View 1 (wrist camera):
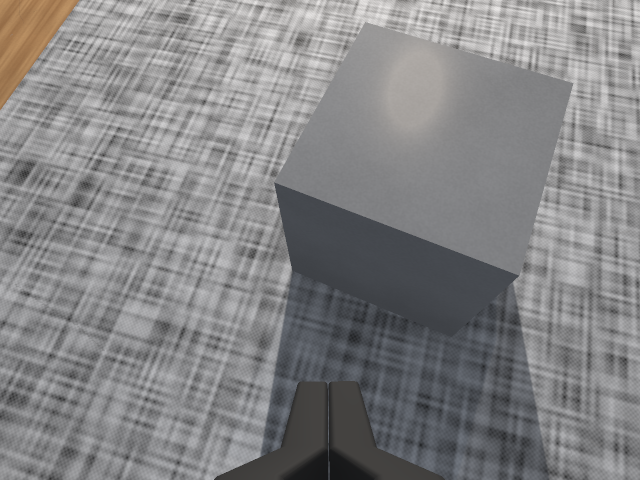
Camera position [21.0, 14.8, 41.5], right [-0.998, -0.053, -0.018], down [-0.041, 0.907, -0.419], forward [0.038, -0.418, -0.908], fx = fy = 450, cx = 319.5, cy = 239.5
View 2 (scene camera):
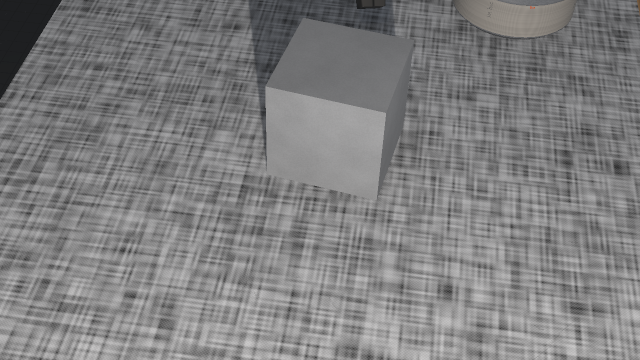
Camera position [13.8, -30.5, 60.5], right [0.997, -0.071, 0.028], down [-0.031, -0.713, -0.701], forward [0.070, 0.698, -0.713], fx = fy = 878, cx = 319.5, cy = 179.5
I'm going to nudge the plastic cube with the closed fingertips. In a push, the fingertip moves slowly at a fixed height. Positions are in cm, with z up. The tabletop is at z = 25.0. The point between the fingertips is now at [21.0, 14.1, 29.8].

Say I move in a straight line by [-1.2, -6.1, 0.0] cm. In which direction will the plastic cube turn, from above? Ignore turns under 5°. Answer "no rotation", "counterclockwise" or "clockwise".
clockwise

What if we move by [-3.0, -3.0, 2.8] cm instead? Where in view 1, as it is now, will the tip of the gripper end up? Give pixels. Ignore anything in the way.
[474, 261]

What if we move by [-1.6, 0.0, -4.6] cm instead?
[376, 428]

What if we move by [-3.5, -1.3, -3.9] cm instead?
[435, 389]

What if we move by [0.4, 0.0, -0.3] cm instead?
[311, 417]

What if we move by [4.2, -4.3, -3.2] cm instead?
[212, 284]

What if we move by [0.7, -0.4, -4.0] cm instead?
[307, 410]

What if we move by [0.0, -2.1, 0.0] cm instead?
[332, 328]

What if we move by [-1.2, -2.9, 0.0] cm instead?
[378, 304]
